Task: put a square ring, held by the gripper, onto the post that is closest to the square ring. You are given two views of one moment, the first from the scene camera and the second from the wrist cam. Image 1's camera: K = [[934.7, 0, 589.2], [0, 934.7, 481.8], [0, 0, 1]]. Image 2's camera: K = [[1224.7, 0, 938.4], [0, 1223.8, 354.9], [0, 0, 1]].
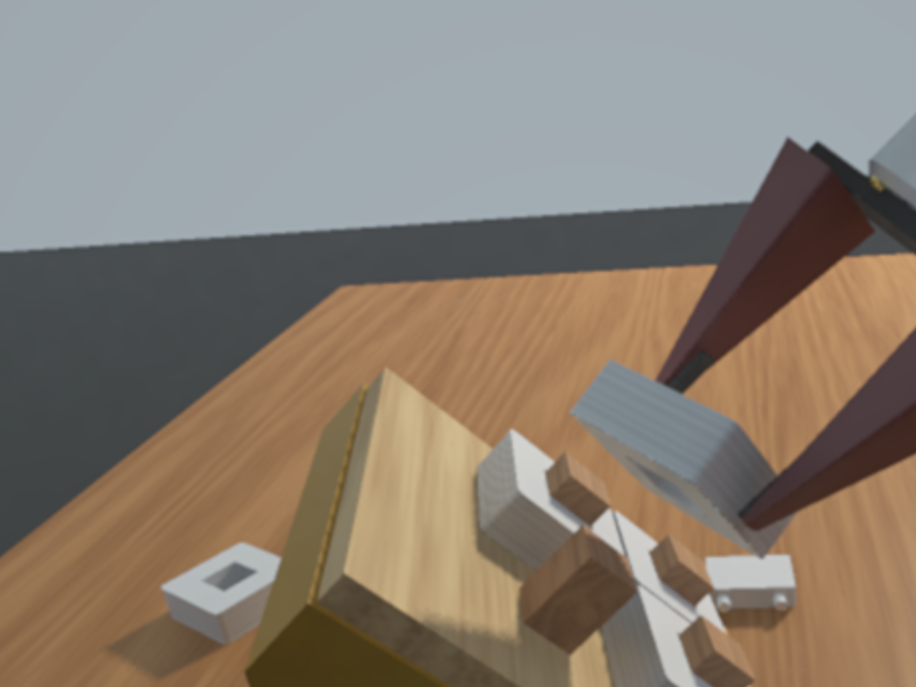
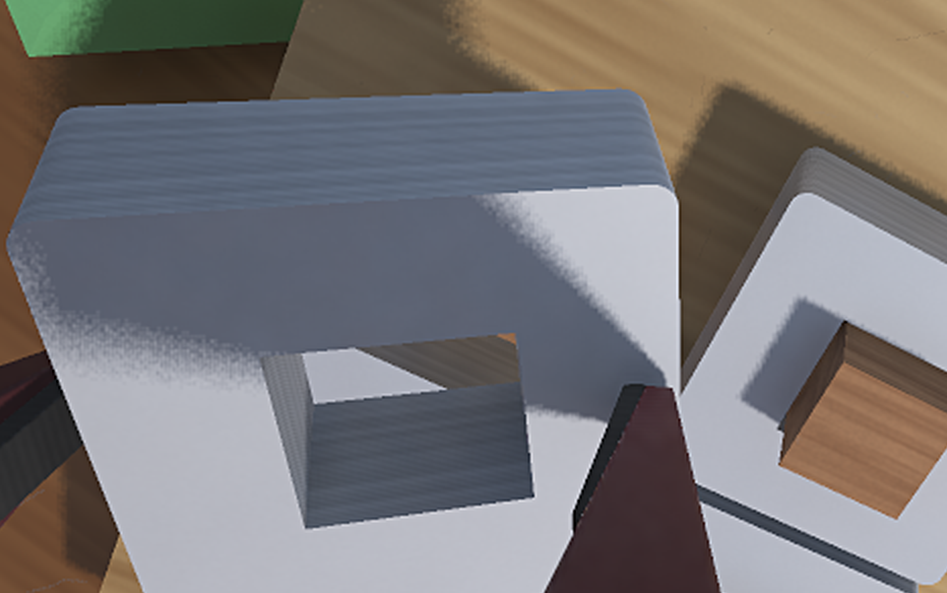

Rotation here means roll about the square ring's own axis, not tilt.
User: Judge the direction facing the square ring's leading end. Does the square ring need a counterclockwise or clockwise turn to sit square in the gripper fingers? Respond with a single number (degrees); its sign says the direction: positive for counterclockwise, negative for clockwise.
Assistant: -2
